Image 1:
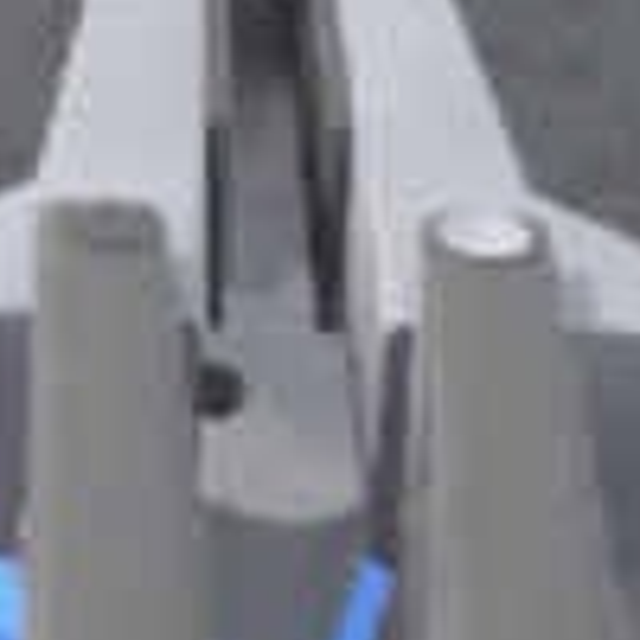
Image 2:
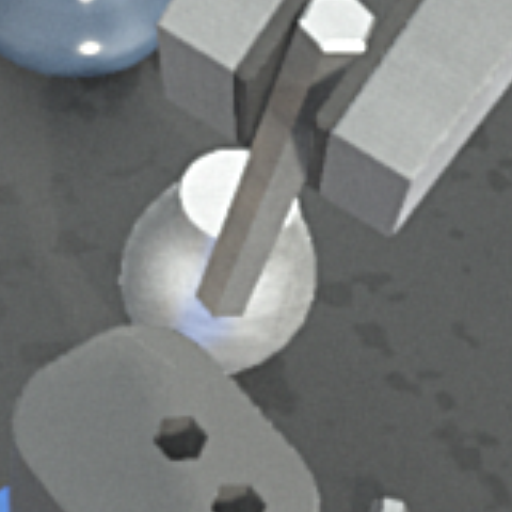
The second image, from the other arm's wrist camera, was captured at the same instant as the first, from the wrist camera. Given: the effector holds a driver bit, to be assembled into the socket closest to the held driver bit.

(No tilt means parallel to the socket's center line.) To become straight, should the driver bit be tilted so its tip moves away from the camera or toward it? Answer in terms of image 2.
It should be tilted so its tip moves toward the camera.
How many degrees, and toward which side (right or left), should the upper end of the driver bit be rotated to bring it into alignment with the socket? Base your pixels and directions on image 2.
4.0° to the left
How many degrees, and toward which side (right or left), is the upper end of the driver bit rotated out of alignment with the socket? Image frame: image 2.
4.0° to the right
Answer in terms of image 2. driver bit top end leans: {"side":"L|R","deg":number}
{"side":"R","deg":4.0}
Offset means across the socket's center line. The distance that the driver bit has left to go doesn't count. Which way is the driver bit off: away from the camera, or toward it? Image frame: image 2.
away
